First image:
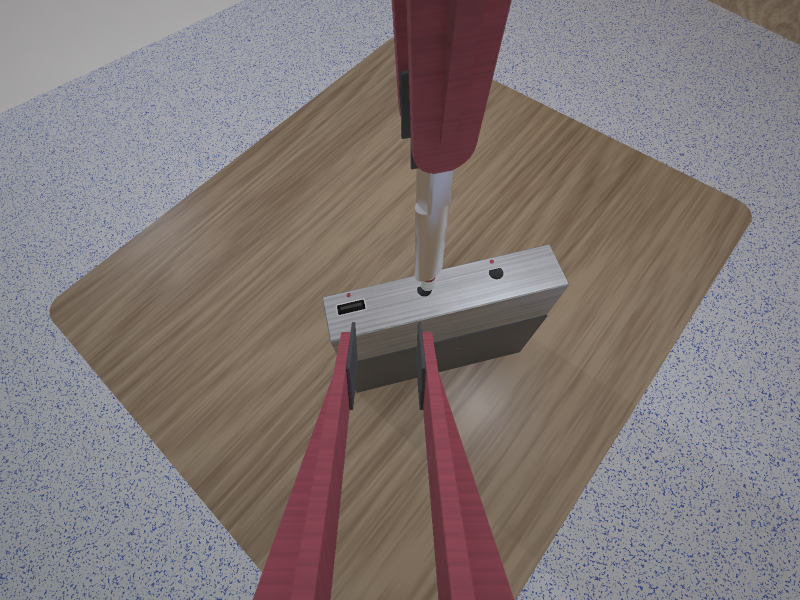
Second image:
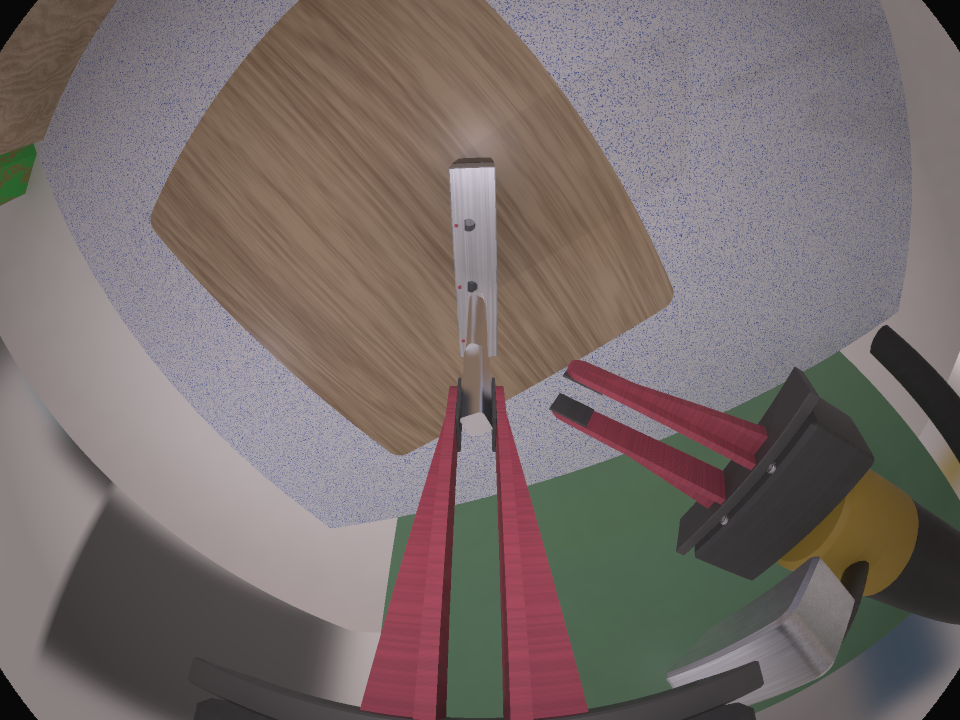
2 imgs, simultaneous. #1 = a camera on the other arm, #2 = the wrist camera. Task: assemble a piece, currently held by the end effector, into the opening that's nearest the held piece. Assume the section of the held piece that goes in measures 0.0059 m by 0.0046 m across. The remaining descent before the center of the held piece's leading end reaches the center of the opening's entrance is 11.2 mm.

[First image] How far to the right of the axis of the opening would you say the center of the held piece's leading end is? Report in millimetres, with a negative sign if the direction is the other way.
1

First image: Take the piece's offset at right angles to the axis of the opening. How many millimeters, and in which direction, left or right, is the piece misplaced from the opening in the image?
1 mm, right

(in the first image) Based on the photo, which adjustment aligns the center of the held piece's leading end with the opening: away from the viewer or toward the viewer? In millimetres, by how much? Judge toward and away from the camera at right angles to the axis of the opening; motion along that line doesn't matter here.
3 mm away

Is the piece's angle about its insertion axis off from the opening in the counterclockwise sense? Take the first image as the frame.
Yes.

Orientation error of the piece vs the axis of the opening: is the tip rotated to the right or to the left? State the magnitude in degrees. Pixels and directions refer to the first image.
0°

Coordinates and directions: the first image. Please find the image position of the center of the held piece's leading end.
(427, 285)

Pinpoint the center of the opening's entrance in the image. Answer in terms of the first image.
(424, 289)

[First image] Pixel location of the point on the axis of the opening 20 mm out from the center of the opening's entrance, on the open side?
(425, 267)

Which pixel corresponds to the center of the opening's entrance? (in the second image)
(471, 286)

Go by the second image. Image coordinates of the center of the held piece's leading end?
(477, 295)

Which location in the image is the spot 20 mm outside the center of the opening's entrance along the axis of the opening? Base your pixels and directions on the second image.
(470, 302)

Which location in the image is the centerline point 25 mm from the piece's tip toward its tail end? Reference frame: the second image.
(477, 318)

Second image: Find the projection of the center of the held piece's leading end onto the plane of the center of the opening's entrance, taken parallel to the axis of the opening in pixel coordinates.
(478, 286)

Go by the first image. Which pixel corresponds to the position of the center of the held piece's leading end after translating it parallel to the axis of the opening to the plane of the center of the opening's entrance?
(426, 296)
